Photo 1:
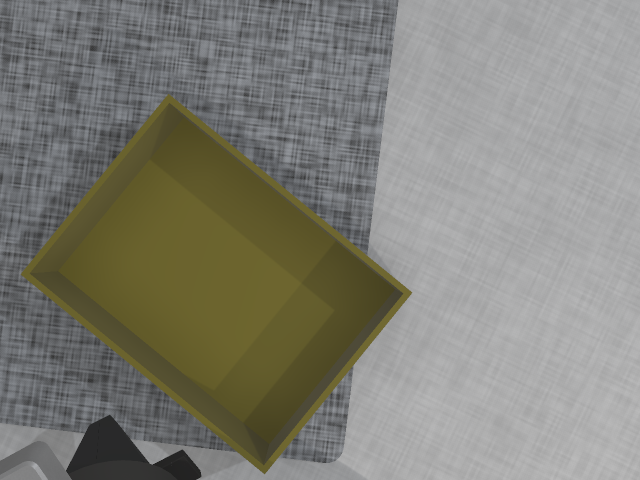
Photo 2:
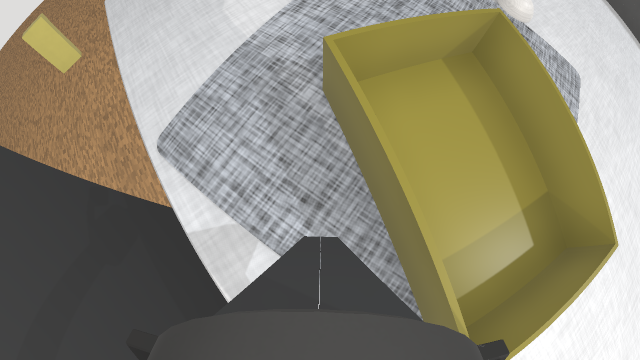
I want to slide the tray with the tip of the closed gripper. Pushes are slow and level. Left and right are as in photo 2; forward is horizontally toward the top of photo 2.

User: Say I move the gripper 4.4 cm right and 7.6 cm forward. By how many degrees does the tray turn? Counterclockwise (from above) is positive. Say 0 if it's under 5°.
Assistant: -19

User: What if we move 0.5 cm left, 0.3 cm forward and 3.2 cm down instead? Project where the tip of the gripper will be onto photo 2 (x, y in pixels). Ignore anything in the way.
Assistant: [311, 239]

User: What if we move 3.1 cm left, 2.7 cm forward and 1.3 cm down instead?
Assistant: [259, 189]

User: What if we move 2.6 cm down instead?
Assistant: [320, 244]

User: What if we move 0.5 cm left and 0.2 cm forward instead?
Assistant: [308, 240]

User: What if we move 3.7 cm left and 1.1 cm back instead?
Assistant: [237, 267]
